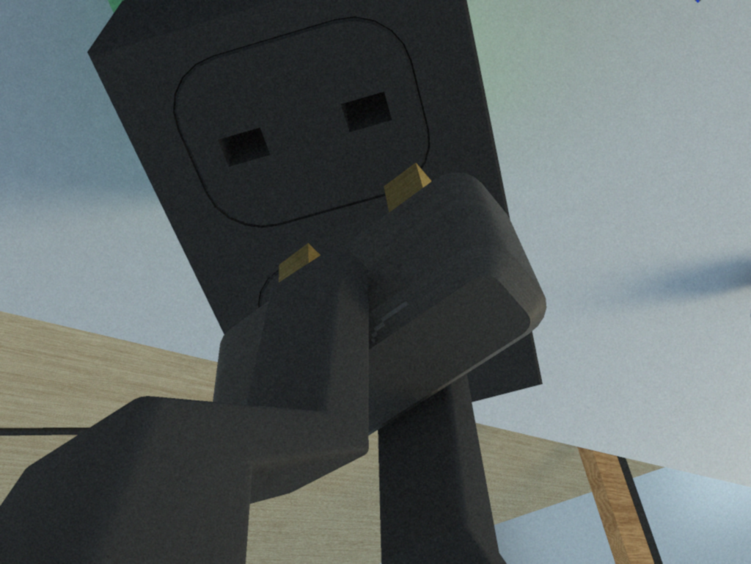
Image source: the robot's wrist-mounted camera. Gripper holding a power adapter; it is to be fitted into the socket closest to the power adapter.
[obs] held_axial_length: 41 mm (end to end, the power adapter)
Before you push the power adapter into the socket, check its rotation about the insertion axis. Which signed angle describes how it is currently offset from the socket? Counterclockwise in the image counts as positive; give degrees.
+23°

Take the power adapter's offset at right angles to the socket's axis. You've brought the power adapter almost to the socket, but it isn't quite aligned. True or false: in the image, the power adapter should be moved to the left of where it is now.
True

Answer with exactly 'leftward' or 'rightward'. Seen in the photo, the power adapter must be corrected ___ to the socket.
leftward

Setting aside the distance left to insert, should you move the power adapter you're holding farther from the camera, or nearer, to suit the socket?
Nearer

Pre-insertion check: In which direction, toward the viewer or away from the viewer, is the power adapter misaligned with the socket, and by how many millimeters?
Away from the viewer, 9 mm

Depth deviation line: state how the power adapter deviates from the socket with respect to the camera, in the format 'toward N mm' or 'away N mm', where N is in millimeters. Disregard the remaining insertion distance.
away 9 mm
